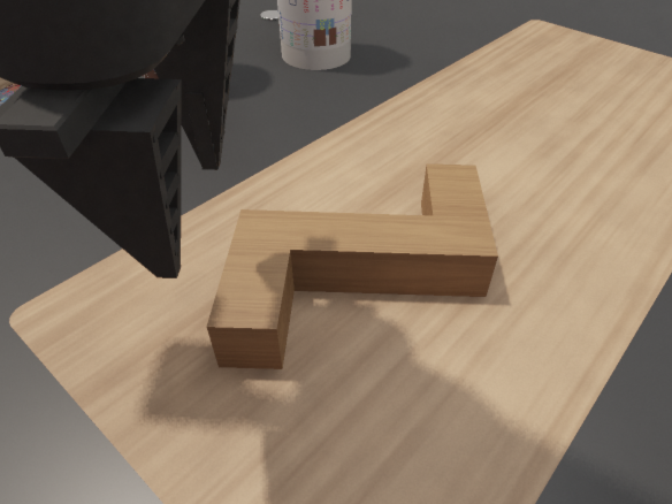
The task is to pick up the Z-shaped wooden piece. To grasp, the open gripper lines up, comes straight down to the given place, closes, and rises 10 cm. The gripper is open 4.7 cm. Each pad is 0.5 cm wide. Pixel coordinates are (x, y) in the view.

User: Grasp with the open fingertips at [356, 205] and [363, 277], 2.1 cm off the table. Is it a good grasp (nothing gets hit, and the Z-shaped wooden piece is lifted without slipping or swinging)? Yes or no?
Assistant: Yes
